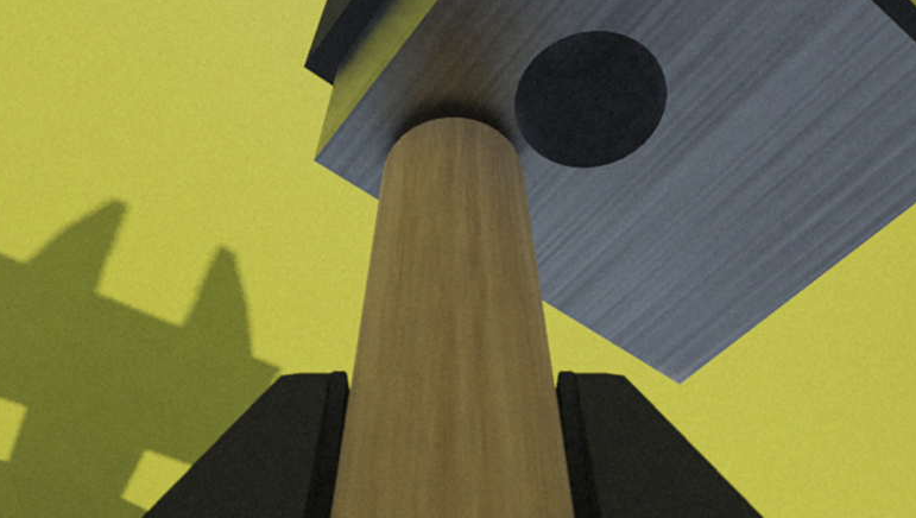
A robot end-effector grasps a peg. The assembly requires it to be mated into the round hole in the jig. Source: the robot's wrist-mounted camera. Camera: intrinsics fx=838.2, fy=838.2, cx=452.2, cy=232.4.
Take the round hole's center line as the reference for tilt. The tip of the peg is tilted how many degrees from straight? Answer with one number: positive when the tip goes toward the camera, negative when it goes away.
-3.1°

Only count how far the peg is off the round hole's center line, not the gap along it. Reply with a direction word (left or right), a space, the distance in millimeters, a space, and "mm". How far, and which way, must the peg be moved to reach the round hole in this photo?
right 15.4 mm

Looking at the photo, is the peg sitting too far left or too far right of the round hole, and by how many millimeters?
Too far left, 15.4 mm

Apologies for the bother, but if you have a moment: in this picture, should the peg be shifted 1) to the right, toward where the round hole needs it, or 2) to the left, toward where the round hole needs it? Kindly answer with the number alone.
1

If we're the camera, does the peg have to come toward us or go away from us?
toward us
